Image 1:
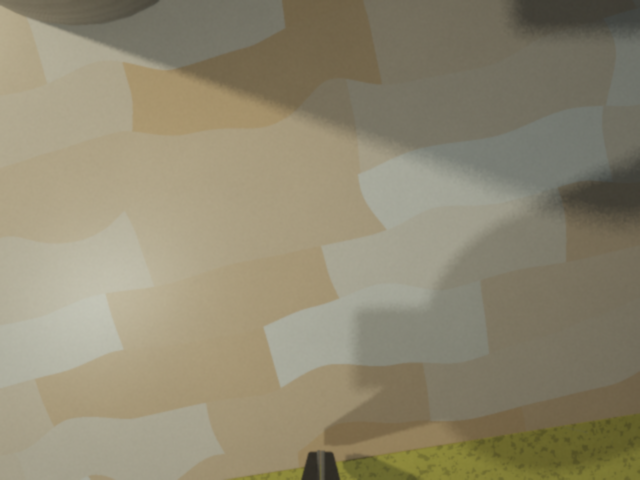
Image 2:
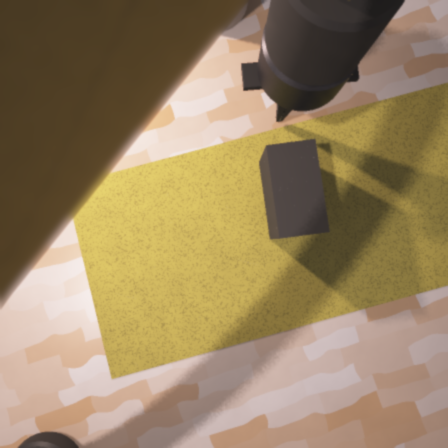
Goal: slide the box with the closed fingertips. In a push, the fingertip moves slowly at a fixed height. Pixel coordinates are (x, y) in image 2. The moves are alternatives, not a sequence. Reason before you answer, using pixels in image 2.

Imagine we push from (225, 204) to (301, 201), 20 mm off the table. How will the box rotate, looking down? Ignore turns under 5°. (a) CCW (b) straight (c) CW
Center of mass: (290, 193)
Looking along the push, its line passes 8 mm right of the center of mass.
Pushing on the right turns it counterclockwise.
Answer: a

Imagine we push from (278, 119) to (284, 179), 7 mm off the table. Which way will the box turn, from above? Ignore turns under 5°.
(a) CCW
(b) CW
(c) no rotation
Center of mass: (290, 193)
Looking along the push, its line passes 1 mm left of the center of mass.
That leaves almost no lever to turn it.
Answer: c

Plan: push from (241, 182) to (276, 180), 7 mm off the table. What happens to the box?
Center of mass: (290, 193)
Looking along the push, its line passes 20 mm left of the center of mass.
Pushing on the left turns it clockwise.
Answer: It slides, and turns clockwise by about 25° (seen from above).

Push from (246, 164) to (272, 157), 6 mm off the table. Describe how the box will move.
Center of mass: (290, 193)
Looking along the push, its line passes 52 mm left of the center of mass.
Pushing on the left turns it clockwise.
Answer: It slides, and turns clockwise by about 25° (seen from above).

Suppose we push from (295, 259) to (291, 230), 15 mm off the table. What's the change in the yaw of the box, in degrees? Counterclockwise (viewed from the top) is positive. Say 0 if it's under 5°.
Center of mass: (290, 193)
Looking along the push, its line passes 1 mm left of the center of mass.
That leaves almost no lever to turn it.
Answer: 0

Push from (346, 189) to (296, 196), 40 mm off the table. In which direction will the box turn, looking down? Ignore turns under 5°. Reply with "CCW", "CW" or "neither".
Center of mass: (290, 193)
Looking along the push, its line passes 5 mm left of the center of mass.
Pushing on the left turns it clockwise.
Answer: CW

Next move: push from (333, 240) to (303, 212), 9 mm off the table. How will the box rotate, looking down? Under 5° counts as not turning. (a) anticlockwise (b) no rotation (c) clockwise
Center of mass: (290, 193)
The line of the push goes through the center of mass.
The fingertip meets that side 51° from head-on, so it slides along it, and the force ends up left of the center of mass.
That turns it clockwise.
Answer: c
